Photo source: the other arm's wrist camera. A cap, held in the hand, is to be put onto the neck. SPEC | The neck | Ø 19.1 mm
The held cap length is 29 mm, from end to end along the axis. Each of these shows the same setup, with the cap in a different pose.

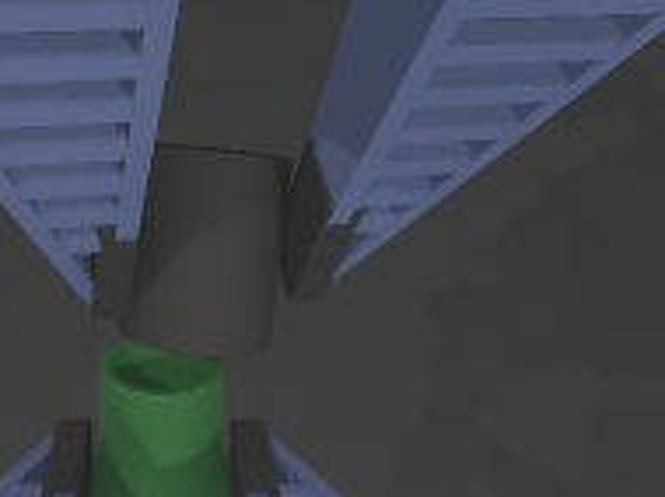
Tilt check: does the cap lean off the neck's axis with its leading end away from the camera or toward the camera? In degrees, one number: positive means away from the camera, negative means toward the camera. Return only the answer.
-15
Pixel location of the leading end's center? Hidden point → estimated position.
(193, 336)
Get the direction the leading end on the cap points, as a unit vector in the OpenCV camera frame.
[-0.11, 0.99, 0.08]

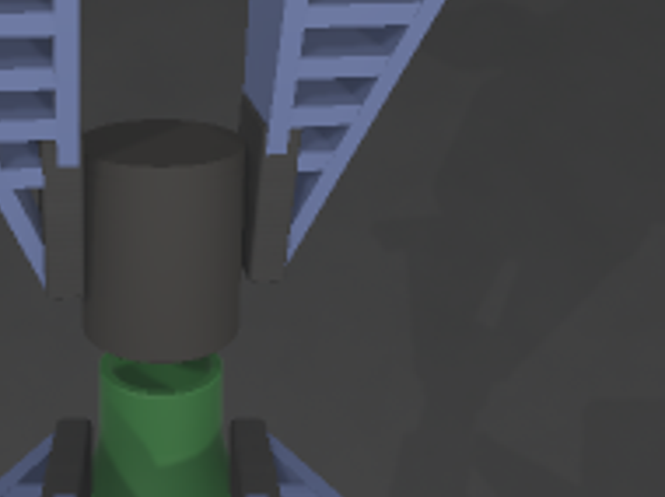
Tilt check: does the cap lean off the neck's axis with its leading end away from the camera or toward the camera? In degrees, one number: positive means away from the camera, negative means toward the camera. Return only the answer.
0
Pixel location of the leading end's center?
(160, 324)
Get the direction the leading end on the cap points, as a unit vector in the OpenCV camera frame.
[0.00, 0.94, 0.34]

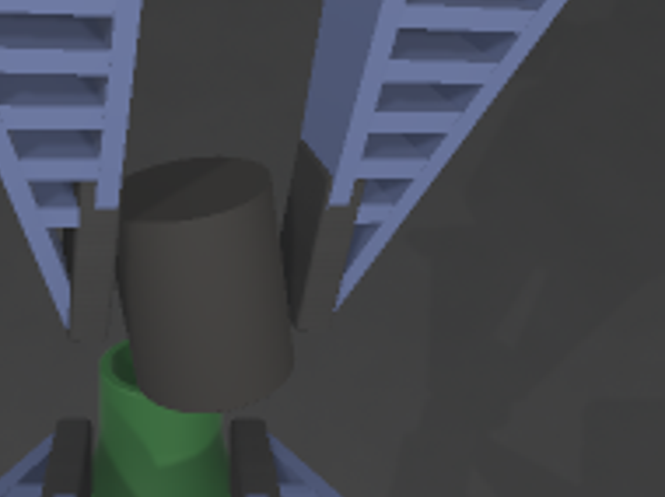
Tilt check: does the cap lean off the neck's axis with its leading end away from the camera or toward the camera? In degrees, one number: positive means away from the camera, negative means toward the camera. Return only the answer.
1
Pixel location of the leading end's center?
(215, 366)
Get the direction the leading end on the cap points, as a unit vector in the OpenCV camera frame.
[0.16, 0.92, 0.35]

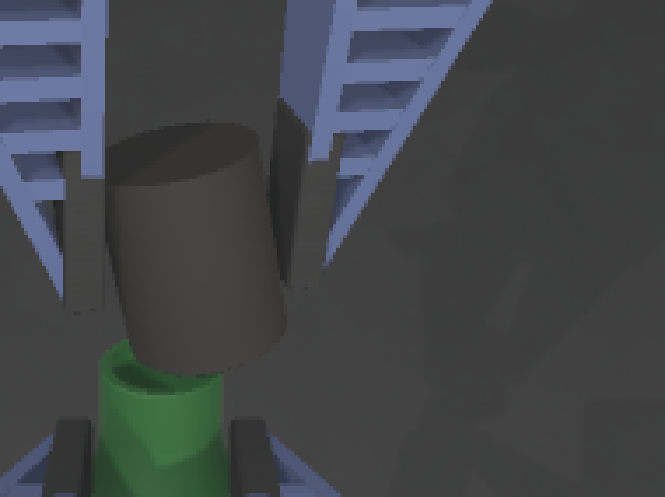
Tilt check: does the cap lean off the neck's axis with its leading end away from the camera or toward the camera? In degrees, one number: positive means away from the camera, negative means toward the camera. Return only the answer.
2
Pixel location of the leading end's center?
(208, 331)
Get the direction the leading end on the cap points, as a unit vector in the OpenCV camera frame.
[0.19, 0.91, 0.37]

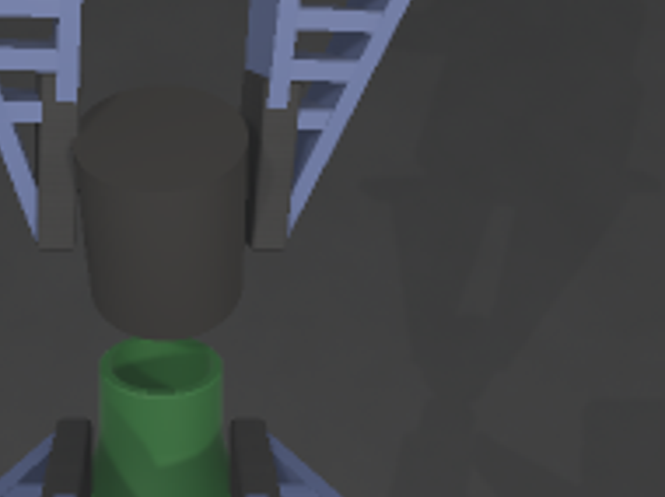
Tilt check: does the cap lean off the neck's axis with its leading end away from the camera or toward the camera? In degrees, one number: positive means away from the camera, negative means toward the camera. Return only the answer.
21
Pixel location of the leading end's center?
(166, 282)
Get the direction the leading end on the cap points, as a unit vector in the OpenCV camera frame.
[0.04, 0.75, 0.66]

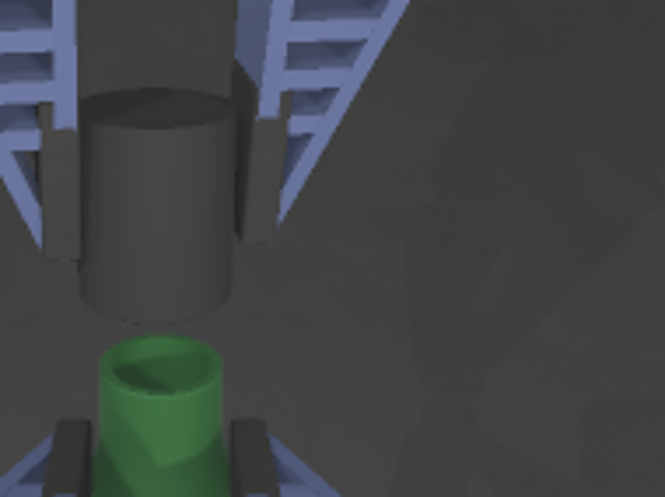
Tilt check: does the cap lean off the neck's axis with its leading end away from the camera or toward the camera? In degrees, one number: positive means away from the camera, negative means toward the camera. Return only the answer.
0
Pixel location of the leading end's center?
(155, 288)
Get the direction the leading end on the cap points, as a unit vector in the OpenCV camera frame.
[0.00, 0.94, 0.34]

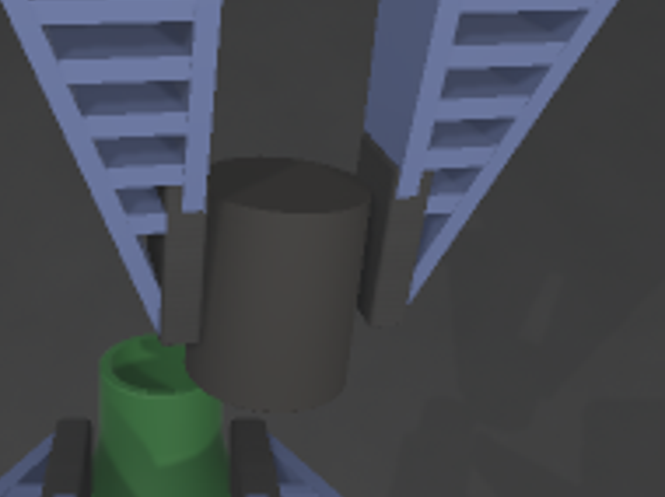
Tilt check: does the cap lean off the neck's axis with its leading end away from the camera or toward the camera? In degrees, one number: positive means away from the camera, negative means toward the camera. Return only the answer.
0
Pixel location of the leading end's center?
(264, 368)
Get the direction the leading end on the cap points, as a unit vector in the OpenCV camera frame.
[-0.05, 0.94, 0.33]

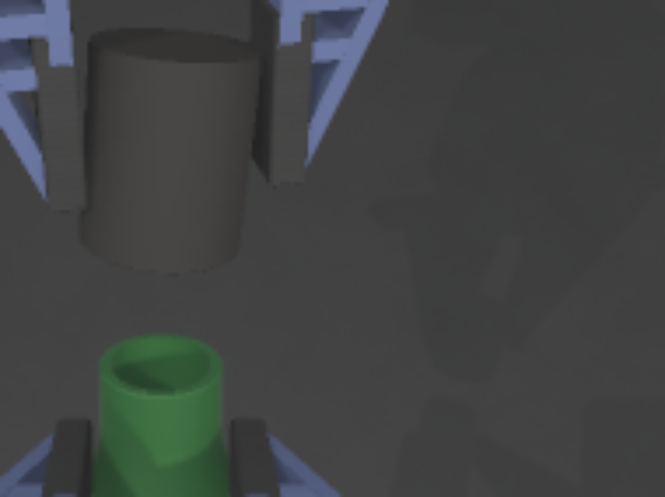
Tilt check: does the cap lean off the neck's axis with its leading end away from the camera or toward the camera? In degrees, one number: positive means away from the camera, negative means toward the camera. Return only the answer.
0
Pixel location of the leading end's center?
(159, 239)
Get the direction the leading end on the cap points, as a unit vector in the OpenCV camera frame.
[-0.08, 0.94, 0.34]
